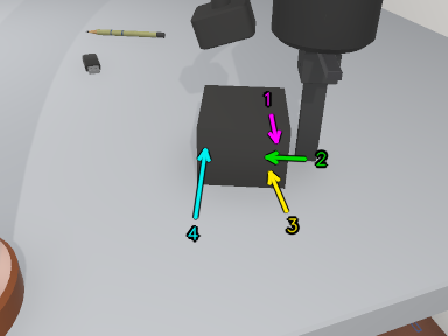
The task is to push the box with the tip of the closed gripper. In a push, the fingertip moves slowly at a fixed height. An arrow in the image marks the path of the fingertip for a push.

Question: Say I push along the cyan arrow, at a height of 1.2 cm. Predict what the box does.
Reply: It slides, and turns clockwise by about 25° (seen from above).
